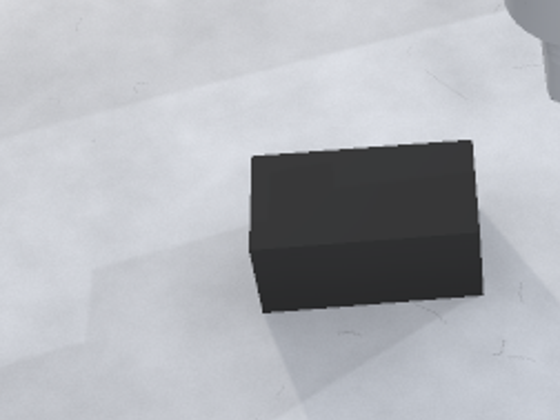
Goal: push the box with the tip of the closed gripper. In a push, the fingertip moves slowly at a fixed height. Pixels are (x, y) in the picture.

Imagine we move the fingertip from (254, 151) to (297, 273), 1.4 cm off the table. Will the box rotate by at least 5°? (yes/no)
yes
